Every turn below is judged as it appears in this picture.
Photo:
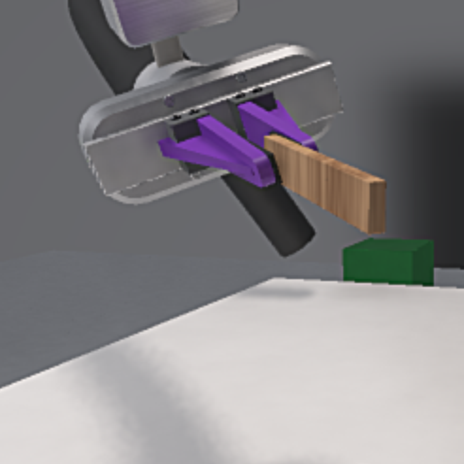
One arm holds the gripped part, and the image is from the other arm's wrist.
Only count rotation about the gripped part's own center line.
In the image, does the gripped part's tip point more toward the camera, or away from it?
toward
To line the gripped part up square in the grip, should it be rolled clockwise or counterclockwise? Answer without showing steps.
counterclockwise
